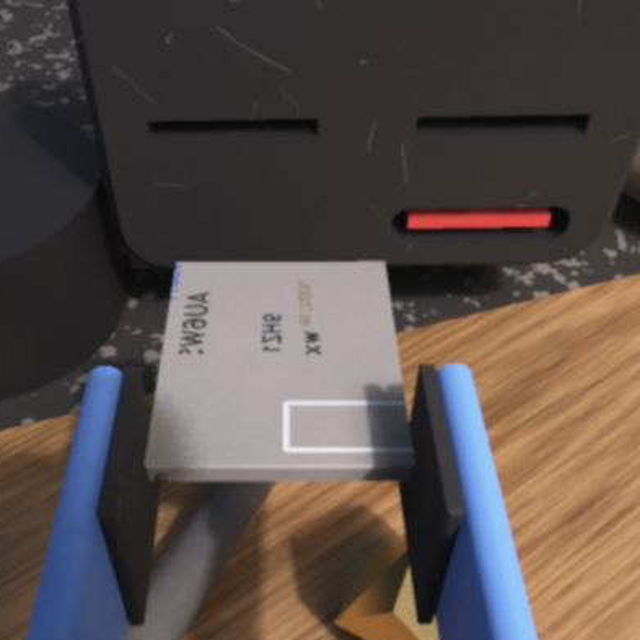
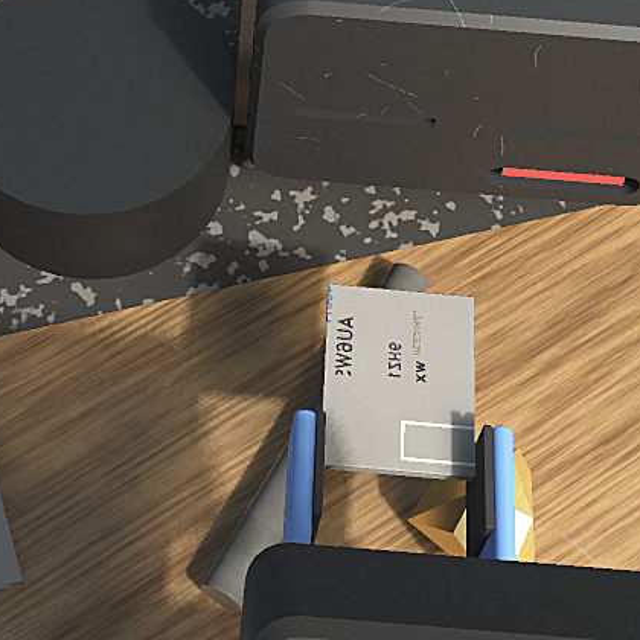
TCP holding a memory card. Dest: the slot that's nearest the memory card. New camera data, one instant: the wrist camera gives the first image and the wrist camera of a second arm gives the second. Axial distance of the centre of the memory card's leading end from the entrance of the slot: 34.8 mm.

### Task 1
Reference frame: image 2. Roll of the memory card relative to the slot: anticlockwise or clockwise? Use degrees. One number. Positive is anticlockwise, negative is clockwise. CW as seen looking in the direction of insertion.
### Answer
0
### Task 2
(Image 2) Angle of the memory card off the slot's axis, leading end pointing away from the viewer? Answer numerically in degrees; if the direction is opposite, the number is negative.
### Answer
3
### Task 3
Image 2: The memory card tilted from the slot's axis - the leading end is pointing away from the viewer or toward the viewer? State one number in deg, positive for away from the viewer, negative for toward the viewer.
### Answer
3
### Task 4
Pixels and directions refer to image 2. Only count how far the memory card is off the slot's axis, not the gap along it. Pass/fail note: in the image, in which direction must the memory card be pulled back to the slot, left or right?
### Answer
Left
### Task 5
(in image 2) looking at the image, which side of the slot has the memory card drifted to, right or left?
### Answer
right
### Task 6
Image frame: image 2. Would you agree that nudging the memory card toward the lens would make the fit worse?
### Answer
Yes
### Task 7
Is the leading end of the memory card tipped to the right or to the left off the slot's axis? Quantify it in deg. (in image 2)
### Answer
0°
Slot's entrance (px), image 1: (233, 129)
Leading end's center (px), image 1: (280, 269)
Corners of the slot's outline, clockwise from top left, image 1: (146, 121), (318, 118), (318, 137), (149, 140)
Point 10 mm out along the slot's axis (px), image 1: (230, 166)
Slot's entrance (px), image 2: (365, 117)
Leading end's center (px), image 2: (400, 292)
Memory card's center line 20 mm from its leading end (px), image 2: (398, 402)
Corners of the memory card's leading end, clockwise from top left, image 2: (329, 283), (473, 296), (471, 302), (327, 289)
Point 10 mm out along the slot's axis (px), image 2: (363, 165)
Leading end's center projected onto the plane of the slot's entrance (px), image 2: (404, 115)
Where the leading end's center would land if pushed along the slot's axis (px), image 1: (279, 117)
